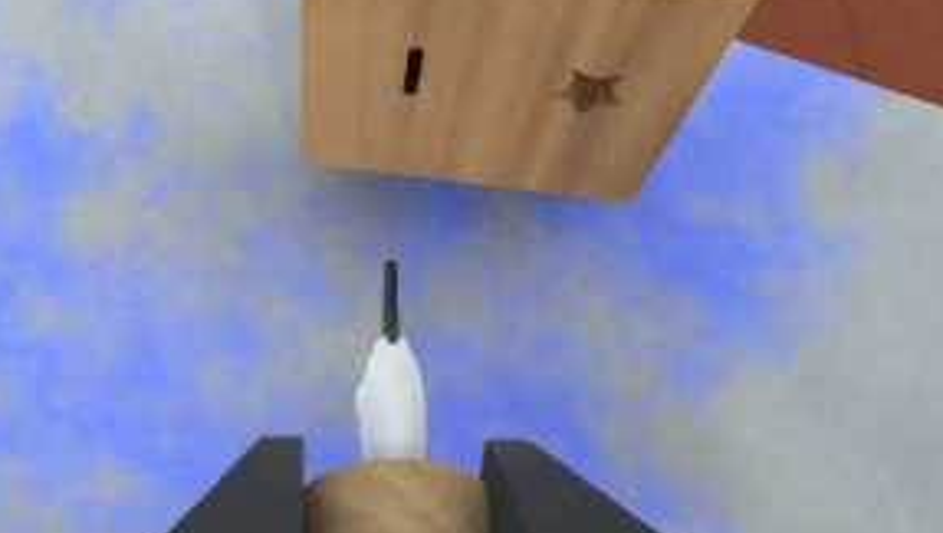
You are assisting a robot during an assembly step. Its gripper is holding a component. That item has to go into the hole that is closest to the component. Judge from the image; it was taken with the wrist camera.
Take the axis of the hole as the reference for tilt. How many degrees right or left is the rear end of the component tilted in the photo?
8° right.
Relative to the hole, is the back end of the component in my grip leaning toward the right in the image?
Yes
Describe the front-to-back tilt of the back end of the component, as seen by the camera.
Leaning toward the camera
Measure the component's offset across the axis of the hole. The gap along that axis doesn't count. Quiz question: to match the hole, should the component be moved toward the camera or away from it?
Toward it
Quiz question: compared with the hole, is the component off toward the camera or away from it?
Away from it
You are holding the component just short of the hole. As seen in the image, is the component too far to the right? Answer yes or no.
Yes
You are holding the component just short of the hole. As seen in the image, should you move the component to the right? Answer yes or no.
No
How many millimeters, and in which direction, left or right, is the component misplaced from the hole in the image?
0.6 mm, right
